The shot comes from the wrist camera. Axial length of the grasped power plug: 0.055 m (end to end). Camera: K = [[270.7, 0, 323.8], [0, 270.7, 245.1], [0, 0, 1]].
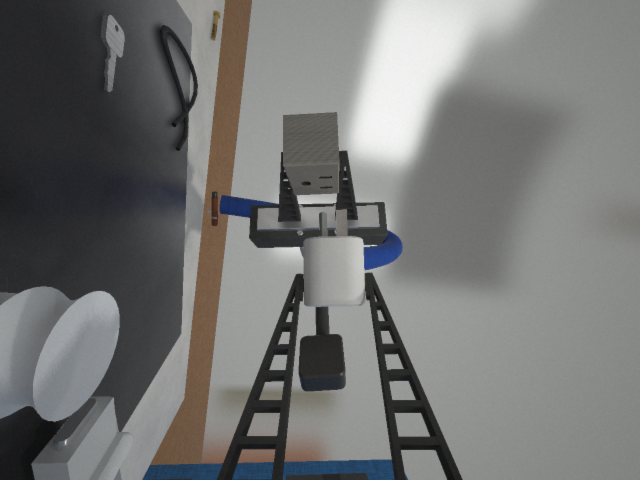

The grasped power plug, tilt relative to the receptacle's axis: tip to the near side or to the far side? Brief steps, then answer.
If it were straight, the grasped power plug would be seen about 71° from end-on
It's seen about 74° from end-on
Its rear end leans 74 - 71 = 3° to the far side, so its tip points to the near side
Answer: Near side
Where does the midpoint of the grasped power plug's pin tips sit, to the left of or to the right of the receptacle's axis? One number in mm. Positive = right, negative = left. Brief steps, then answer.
Tip at (332, 212), receptacle at (316, 183)
Gap along the axis ≈ 12.3 mm
Pushed straight in, it lands at (331, 193)
Its miss has a component of 14.9 px right
Scale that way ≈ 1.7 px/mm
Offset = 14.9 / 1.7 = 8.8 mm
Answer: +8.8
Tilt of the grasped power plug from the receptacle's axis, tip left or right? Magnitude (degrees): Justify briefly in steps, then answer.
Tip at (332, 212)
50 mm back along its center line: (334, 296)
If it were straight, that would be at (335, 296)
The difference has a component of 1.3 px left
At about 1.75 px/mm, that's 1.3 / 1.75 = 0.7 mm
Its rear end leans asin(0.7 / 50) = 1° that way, so its tip points right
Answer: Right, 1°
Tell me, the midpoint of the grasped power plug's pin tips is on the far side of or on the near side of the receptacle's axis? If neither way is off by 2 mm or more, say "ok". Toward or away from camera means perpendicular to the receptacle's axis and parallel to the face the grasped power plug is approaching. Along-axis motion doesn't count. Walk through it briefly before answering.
Tip at (332, 212), receptacle at (316, 183)
Gap along the axis ≈ 12.3 mm
Pushed straight in, it lands at (331, 193)
Its miss has a component of 11.1 px to the far side
Scale that way ≈ 0.72 px/mm
Offset = 11.1 / 0.72 = 15.4 mm
Answer: Far side
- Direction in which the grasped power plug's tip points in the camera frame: [-0.02, -0.99, 0.16]
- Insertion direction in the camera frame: [-0.03, -0.98, 0.21]
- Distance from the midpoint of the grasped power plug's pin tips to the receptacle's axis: 17.8 mm
